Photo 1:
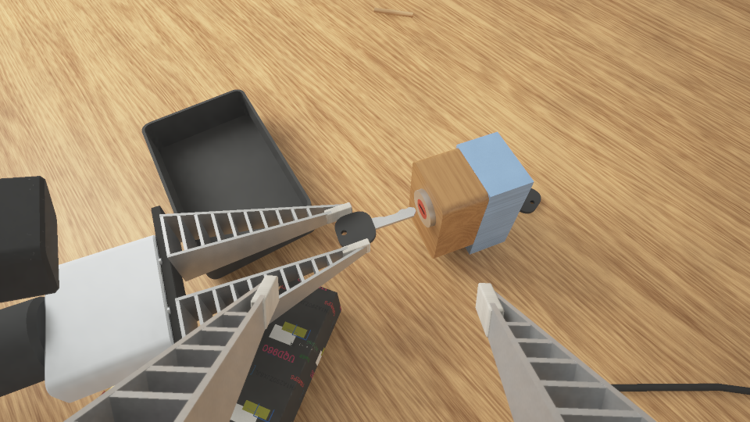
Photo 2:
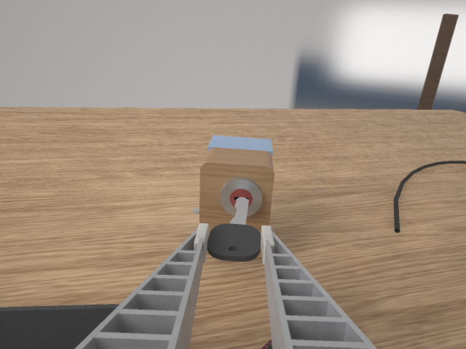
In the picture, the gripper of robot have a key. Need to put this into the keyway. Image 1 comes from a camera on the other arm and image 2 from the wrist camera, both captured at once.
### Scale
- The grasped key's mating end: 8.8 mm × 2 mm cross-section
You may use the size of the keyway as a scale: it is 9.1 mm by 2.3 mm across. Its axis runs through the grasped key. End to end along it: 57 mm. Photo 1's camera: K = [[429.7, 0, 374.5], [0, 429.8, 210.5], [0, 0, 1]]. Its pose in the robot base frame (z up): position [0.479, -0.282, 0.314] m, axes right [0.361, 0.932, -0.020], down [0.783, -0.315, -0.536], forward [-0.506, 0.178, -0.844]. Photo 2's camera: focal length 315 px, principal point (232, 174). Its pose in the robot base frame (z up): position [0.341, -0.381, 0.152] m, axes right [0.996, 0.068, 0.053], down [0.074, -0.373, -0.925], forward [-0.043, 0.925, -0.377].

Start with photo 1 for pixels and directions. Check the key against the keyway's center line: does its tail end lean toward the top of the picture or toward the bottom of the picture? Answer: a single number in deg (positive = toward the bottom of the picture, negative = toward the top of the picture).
0

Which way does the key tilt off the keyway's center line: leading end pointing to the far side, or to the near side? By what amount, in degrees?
Near side, 4°

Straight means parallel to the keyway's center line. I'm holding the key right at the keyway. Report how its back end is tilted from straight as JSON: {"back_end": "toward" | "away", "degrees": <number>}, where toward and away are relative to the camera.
{"back_end": "away", "degrees": 4}

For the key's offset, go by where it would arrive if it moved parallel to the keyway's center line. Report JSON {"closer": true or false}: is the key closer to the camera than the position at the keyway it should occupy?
{"closer": true}
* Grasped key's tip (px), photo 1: (415, 210)
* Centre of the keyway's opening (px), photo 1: (421, 209)
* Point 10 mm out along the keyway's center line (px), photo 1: (408, 213)
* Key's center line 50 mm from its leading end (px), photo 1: (346, 233)
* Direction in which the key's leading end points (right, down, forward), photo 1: [0.94, -0.31, 0.11]
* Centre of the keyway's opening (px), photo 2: (241, 198)
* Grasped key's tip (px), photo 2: (242, 198)
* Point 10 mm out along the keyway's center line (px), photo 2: (240, 206)
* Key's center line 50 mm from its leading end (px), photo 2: (233, 249)
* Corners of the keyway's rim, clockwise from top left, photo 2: (234, 196), (248, 197), (248, 201), (234, 200)
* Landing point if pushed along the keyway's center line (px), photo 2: (242, 194)
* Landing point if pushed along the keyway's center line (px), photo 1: (422, 207)
